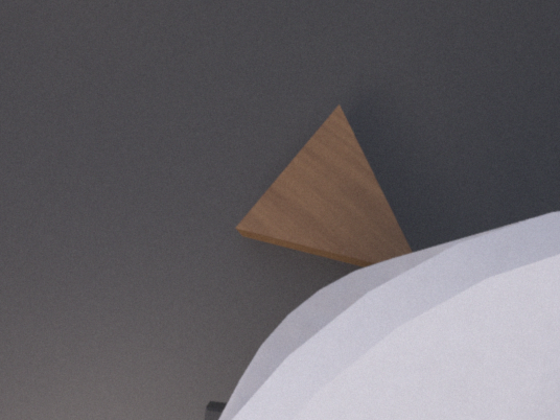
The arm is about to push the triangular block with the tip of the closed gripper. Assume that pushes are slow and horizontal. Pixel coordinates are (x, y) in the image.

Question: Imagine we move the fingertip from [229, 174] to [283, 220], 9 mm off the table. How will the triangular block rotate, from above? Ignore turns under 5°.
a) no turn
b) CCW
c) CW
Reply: b
